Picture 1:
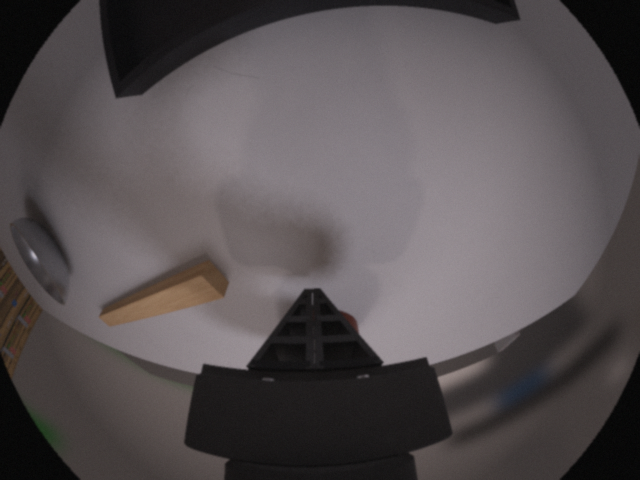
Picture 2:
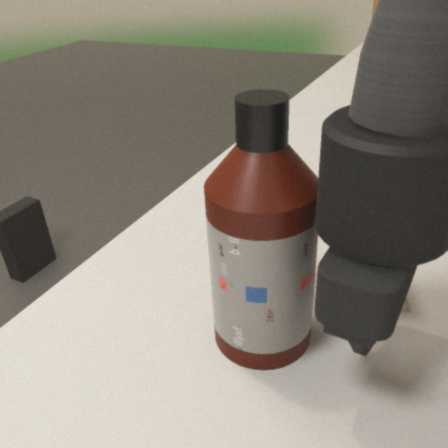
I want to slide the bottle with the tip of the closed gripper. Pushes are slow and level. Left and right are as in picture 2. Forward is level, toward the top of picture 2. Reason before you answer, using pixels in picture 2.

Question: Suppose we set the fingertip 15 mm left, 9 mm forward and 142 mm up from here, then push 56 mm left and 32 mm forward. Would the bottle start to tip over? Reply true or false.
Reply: Center of mass: [262, 253]
Path: [357, 126] to [239, 110]
The push is 154 mm up, and the edge of the base is 33 mm past the center of mass.
Tipping takes table friction over about 0.2, and most tables have more.
Answer: true
